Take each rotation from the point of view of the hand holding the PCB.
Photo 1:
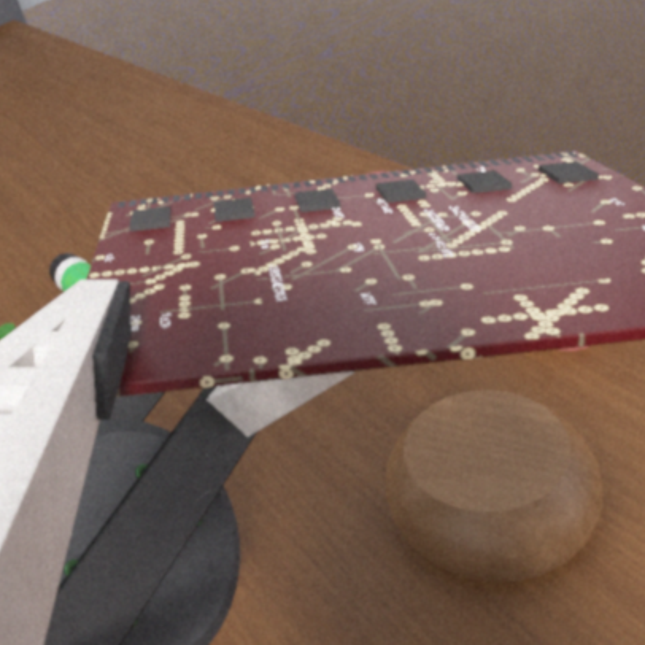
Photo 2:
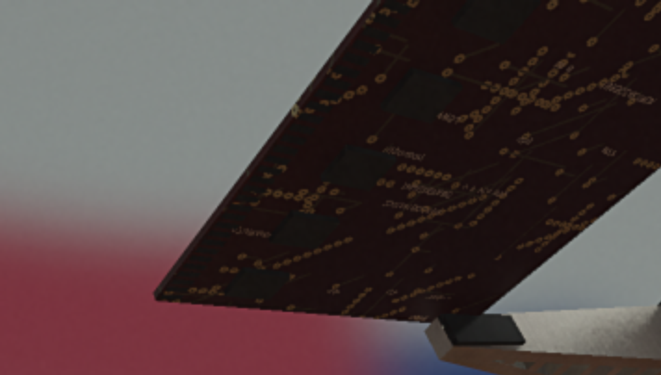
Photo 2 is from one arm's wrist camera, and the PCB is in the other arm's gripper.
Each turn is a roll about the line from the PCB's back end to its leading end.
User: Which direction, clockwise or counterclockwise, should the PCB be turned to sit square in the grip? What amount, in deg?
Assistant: clockwise, 6°
